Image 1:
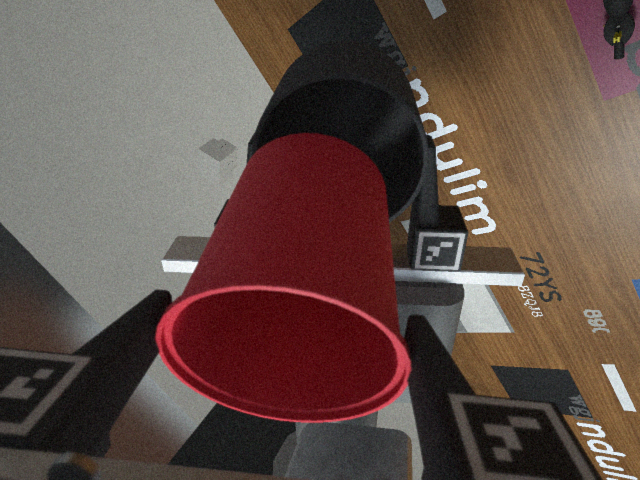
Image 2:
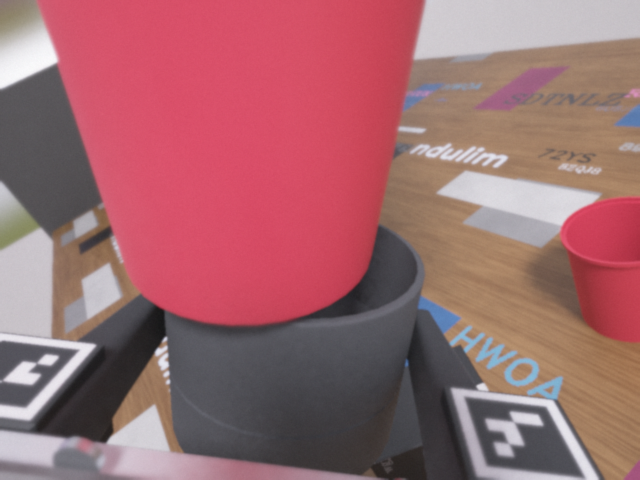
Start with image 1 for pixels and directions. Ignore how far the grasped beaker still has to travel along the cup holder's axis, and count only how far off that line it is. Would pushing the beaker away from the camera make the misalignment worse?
Yes
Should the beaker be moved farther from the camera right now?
No
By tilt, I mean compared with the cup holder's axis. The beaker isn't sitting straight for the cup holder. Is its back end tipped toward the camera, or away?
Away
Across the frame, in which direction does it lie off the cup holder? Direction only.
left
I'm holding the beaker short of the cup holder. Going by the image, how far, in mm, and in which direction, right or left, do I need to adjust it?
6.1 mm, right
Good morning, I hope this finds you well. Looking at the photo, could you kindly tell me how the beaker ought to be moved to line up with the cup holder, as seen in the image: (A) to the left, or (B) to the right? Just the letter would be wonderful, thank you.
B
